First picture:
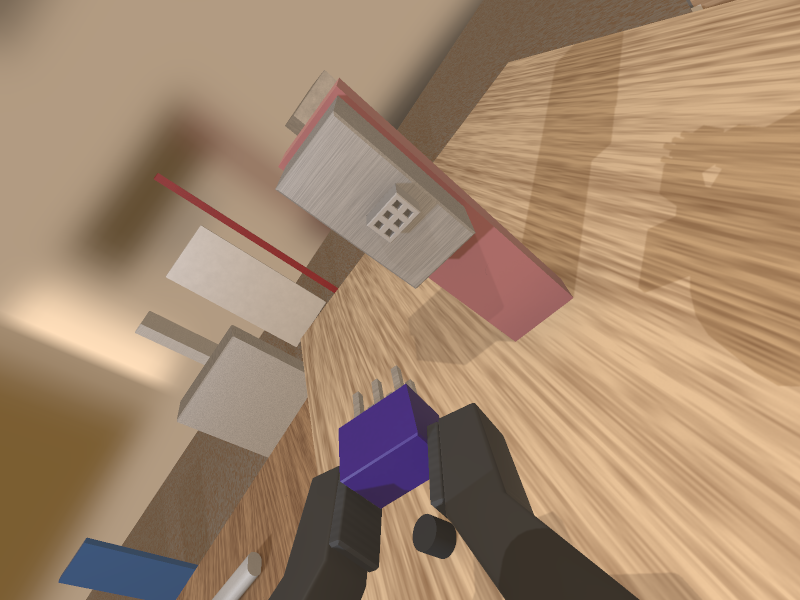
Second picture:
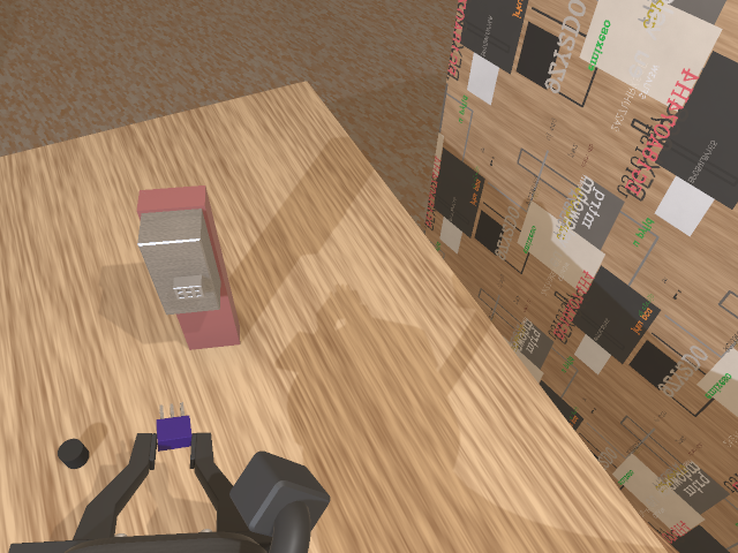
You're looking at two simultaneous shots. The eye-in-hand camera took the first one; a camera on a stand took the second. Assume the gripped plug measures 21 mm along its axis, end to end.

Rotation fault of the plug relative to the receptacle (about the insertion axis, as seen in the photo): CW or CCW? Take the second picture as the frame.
CW
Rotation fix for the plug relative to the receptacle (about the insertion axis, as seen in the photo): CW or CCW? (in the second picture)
CCW
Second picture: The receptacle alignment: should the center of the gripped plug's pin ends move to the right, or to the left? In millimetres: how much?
right, 6 mm
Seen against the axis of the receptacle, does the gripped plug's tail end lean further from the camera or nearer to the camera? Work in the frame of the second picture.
nearer
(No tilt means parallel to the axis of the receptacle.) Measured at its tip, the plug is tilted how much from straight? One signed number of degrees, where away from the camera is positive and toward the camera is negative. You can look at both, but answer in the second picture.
+2°
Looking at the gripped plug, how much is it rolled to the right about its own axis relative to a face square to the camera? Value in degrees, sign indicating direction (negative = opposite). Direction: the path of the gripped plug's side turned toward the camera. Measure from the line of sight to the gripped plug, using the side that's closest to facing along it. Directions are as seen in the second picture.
3
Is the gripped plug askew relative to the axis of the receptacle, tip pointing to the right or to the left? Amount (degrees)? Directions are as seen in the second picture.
left, 8°
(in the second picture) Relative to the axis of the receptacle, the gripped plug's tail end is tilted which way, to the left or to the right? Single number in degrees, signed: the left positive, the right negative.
-8
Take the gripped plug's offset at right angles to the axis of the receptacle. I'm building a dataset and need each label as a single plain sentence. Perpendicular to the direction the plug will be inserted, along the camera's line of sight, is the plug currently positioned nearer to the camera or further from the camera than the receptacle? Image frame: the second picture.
It is positioned nearer to the camera.
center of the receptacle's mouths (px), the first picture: (393, 219)
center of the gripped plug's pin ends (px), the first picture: (383, 388)
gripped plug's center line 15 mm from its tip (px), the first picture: (393, 444)
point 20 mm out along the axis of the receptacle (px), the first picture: (396, 246)
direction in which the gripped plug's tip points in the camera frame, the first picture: [-0.15, -0.50, 0.85]
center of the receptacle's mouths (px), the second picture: (189, 293)
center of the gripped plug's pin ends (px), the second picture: (171, 406)
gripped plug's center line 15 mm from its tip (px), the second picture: (173, 432)
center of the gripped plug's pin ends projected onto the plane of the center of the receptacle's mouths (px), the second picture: (179, 290)
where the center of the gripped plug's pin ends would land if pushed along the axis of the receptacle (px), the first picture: (377, 224)
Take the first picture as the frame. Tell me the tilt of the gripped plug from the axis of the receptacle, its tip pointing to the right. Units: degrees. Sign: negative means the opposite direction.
-5
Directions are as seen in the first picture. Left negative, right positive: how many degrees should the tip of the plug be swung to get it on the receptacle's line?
5°
